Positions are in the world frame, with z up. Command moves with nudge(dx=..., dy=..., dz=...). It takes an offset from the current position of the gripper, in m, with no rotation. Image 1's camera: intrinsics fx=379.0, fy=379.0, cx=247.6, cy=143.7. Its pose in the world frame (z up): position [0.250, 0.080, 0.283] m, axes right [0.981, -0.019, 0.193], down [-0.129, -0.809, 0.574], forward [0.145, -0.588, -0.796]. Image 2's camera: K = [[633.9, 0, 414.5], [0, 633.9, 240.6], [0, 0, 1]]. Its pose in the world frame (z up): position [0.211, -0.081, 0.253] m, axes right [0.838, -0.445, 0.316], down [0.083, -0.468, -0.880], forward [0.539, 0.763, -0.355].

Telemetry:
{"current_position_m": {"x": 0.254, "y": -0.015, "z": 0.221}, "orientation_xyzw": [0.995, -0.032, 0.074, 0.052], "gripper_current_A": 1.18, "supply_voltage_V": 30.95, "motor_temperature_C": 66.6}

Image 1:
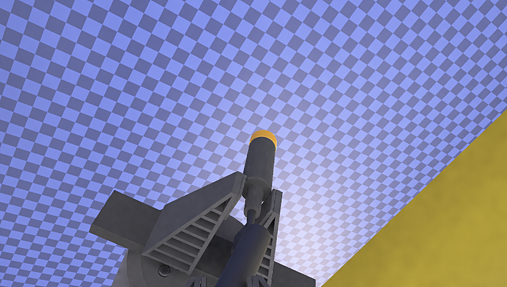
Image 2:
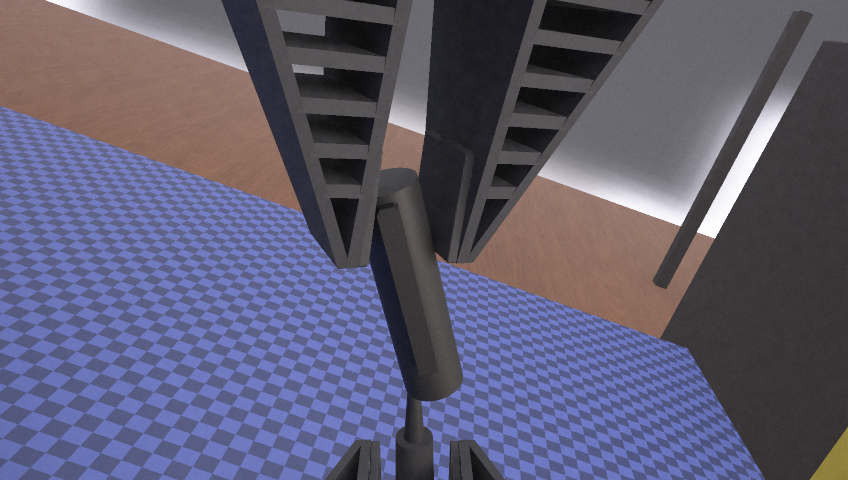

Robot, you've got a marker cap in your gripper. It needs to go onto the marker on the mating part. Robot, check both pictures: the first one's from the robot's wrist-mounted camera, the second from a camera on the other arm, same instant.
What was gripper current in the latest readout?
1.18 A
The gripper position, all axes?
{"x": 0.254, "y": -0.015, "z": 0.221}
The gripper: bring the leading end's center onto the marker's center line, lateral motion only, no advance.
nudge(dx=-0.003, dy=0.001, dz=-0.001)
